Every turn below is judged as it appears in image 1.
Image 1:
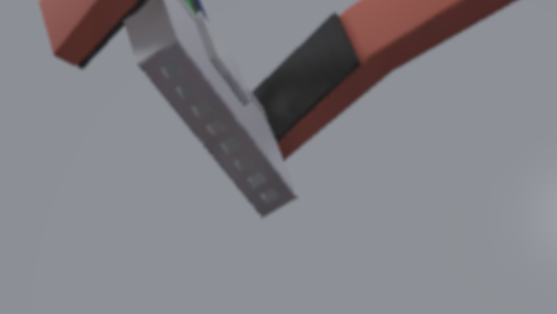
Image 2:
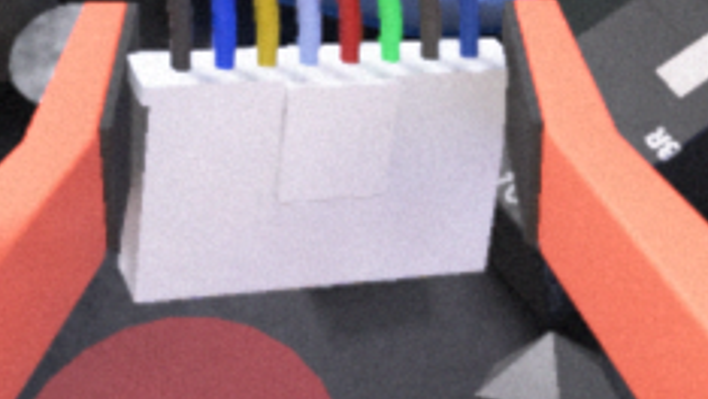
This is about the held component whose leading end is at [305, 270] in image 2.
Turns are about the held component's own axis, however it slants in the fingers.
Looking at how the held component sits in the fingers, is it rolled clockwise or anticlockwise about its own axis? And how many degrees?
Clockwise, 18°
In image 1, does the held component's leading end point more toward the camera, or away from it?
Toward
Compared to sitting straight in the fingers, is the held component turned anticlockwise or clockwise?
Clockwise
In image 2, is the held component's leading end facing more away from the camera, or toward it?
Away
